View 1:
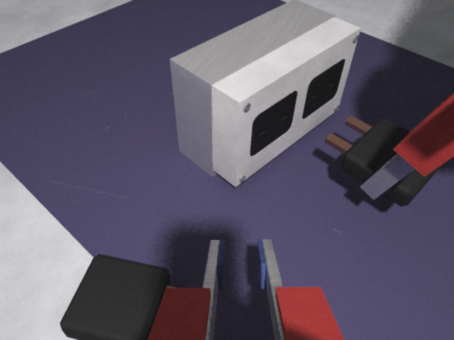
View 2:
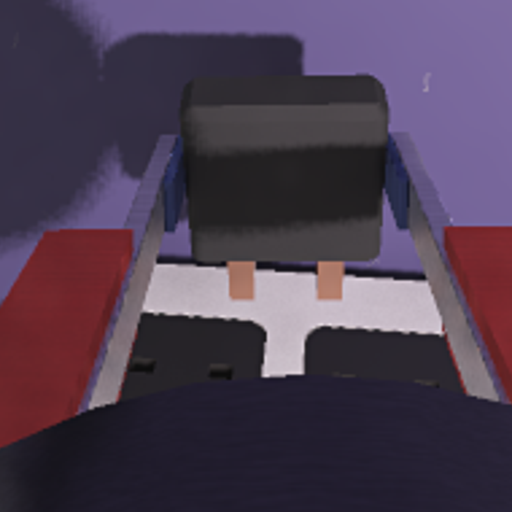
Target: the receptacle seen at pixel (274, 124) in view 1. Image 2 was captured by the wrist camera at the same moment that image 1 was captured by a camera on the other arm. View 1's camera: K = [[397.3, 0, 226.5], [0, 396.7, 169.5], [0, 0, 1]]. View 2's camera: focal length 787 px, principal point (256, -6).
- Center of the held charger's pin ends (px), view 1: (337, 128)
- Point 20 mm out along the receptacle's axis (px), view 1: (297, 138)
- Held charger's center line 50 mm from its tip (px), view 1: (406, 168)
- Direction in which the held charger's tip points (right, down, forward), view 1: [-0.70, -0.53, 0.47]
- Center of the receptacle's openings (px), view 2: (385, 385)
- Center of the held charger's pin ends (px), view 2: (285, 295)
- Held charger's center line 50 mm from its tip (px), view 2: (284, 138)
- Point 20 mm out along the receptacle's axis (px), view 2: (389, 334)
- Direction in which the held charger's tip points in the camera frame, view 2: [0.03, 0.88, 0.47]
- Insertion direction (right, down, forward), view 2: [0.03, 0.88, 0.47]
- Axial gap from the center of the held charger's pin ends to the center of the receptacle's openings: 0.032 m
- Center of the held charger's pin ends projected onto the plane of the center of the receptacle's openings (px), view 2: (286, 378)
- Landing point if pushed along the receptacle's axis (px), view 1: (299, 106)

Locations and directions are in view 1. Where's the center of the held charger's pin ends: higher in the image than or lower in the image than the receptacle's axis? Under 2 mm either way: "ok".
Higher

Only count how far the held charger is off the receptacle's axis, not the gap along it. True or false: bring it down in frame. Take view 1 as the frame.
True

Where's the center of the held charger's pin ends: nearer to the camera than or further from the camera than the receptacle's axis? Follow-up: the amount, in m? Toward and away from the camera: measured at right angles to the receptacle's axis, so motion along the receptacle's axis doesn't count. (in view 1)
Further, 0.019 m

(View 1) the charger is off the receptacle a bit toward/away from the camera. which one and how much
away, 19 mm

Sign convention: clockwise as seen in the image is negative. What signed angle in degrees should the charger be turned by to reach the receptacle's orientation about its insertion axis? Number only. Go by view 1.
-6

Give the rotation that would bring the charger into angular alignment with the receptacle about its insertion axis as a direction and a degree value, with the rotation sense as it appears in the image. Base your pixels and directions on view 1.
clockwise 6 deg

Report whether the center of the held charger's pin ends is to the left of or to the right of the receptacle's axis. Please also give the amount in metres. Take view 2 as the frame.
Left, 0.027 m
